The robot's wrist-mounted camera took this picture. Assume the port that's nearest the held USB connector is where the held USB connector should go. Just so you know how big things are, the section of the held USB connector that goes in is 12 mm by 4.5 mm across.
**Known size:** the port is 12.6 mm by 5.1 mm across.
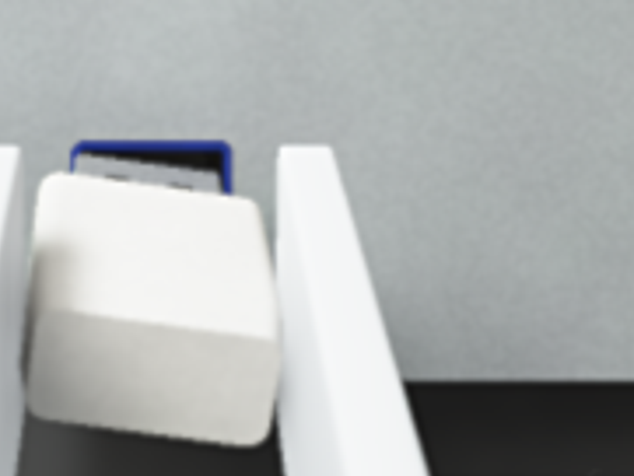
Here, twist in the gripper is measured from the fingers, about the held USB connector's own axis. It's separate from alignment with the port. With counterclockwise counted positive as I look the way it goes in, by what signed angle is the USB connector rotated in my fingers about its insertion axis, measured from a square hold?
-8.6°

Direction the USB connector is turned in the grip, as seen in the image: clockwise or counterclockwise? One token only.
clockwise

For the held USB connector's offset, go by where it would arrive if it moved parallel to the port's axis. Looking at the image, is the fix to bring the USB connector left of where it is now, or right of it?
The fix is to bring it right.

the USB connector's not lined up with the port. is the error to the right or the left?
to the left

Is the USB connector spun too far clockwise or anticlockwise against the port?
clockwise

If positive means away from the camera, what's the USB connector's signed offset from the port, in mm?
-1 mm

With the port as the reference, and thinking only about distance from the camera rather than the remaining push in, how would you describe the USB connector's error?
Closer to the camera than the target
